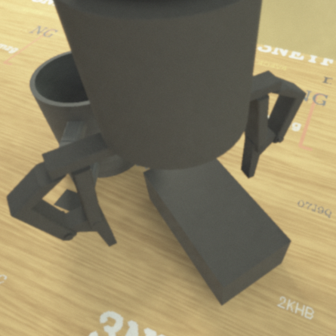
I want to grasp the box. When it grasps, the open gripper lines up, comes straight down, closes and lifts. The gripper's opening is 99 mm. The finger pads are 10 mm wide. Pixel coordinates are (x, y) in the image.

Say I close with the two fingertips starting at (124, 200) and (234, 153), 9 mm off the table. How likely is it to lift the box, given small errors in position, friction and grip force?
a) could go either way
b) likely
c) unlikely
b
